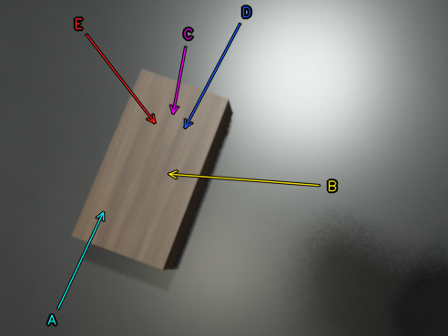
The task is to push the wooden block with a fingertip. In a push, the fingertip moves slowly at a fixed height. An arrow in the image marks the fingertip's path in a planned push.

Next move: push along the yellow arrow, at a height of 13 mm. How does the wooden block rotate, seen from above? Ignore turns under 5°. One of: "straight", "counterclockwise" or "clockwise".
straight

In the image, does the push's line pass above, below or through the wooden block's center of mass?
Through it

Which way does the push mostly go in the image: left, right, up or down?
left

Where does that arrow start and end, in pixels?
From (319, 185) to (169, 174)
